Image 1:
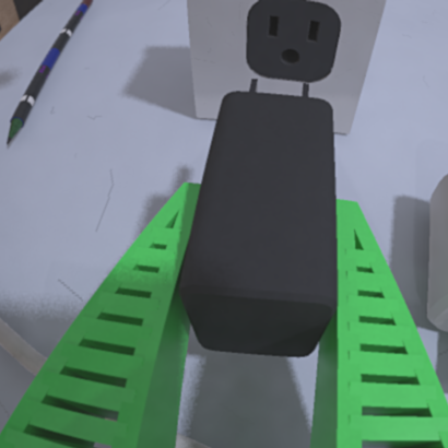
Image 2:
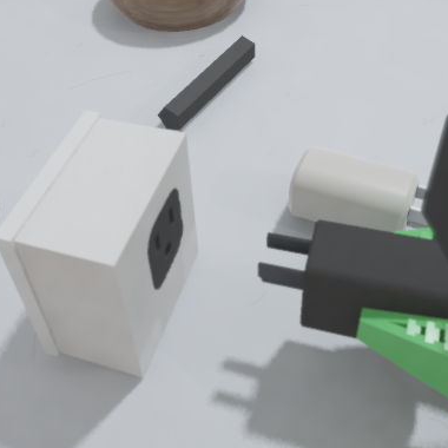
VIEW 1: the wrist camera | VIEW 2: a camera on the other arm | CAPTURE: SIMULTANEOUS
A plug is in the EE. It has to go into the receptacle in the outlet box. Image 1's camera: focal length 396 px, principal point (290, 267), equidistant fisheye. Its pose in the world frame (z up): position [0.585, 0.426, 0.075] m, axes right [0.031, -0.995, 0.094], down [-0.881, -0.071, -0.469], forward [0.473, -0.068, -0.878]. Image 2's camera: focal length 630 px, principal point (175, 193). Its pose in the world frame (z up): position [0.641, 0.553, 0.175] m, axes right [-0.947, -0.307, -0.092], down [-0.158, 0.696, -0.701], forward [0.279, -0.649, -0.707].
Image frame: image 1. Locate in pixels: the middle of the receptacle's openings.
(291, 42)
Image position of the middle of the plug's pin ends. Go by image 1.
(278, 105)
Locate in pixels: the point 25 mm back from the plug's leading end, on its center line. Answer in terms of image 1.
(270, 175)
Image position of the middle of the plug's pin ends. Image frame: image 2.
(262, 264)
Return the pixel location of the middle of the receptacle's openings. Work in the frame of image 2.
(166, 239)
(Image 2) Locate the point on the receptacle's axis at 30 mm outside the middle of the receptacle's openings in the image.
(249, 258)
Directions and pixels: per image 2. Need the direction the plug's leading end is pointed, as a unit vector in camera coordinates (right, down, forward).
[-0.94, -0.16, 0.29]
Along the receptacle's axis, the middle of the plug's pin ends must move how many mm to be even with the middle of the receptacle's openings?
34.5 mm
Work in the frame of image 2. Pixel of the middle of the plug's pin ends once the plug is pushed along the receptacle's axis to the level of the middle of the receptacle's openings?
(165, 241)
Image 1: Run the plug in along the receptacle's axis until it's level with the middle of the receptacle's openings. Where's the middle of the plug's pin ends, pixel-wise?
(288, 42)
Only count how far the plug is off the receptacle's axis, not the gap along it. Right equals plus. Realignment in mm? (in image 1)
0.9 mm
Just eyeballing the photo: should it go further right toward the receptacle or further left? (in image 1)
It should go further right.
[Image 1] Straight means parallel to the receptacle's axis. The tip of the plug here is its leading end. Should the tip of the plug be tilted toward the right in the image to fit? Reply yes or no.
yes
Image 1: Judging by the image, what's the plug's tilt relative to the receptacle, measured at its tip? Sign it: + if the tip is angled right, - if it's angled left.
-2°
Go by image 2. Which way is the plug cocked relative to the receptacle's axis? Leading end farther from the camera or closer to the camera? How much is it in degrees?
1 degree closer
